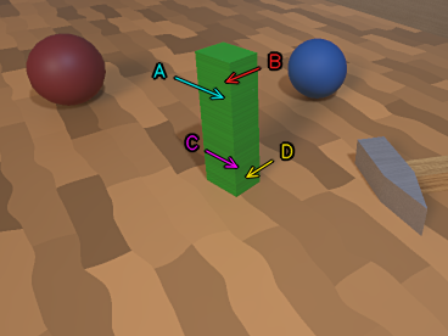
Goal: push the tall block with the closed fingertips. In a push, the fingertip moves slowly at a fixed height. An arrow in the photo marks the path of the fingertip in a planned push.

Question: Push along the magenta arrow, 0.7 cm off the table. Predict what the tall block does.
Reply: It slides, and turns clockwise by about 35° (seen from above).
